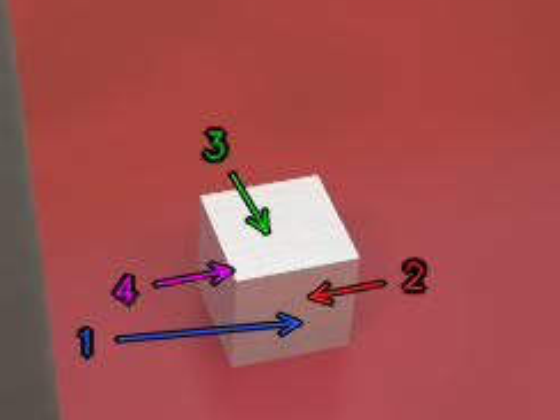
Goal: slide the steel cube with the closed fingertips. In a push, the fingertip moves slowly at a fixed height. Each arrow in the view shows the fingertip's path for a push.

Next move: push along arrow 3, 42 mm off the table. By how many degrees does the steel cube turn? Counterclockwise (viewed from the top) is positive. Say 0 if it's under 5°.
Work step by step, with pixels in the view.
The push goes from (232, 174) to (266, 231).
In the view, it goes mostly down.
The center of mass is at (274, 270). Projected to the push's height, it's at (276, 247).
The push's line passes through the center of mass.
Pushing down, through the center of mass, slides it with almost no turn.
Answer: 0
